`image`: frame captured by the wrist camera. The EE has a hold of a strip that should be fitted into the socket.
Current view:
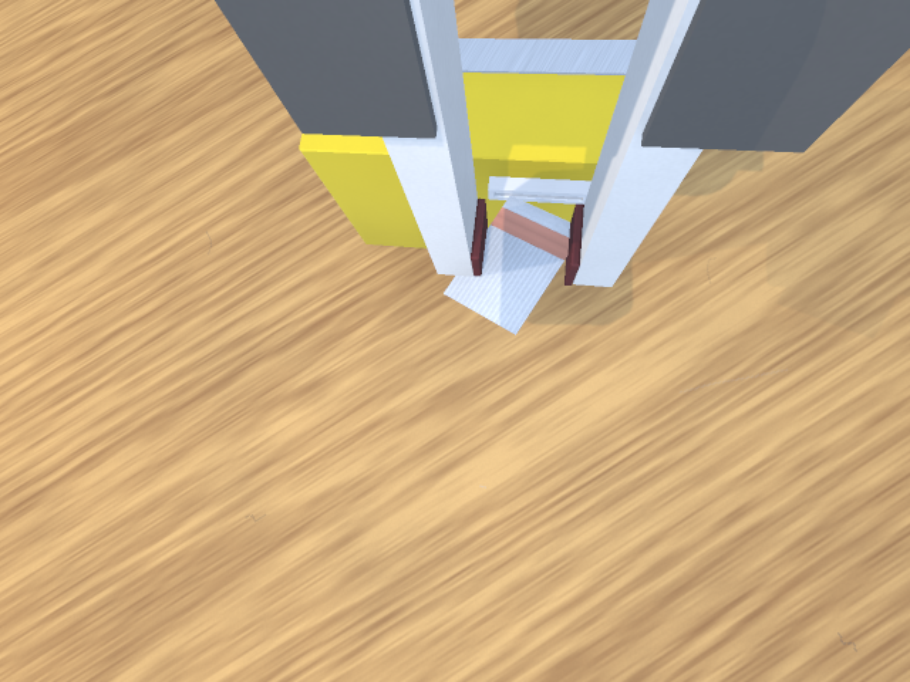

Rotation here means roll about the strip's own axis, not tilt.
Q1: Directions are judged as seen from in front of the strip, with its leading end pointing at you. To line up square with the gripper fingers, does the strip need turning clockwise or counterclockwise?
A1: counterclockwise

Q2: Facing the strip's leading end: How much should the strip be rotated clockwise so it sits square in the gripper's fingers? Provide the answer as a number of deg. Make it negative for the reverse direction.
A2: -9

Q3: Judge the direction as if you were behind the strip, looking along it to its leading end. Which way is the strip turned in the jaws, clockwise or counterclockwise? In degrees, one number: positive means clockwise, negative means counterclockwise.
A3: -9

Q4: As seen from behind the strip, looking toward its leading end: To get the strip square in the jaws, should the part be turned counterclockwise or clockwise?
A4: clockwise
